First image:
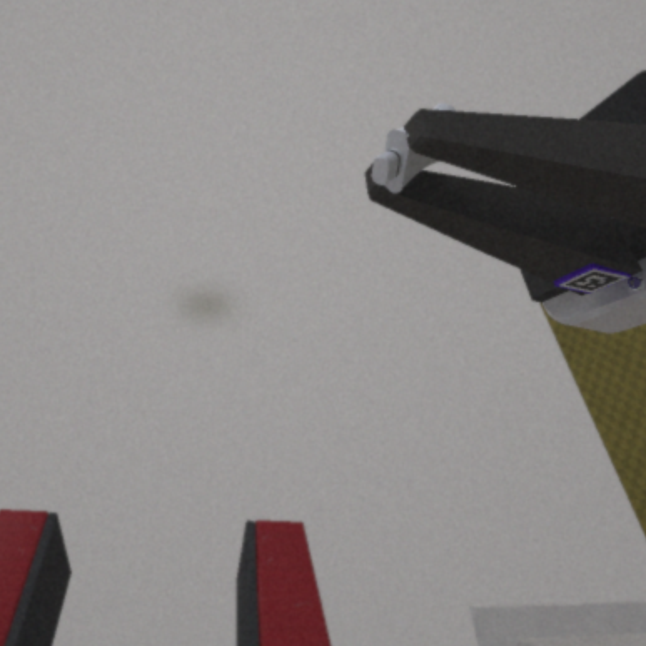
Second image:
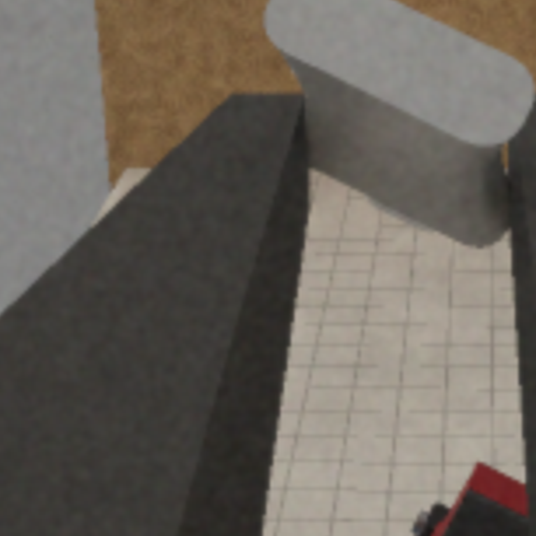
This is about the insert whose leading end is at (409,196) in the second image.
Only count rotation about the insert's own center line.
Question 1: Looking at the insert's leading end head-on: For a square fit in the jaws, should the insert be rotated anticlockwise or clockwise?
Clockwise
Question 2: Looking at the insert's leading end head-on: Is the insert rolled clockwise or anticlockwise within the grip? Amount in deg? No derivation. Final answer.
28 degrees anticlockwise
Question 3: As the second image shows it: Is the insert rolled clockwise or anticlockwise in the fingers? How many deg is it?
28 degrees clockwise
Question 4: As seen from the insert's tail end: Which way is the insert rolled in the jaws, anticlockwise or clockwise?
Clockwise
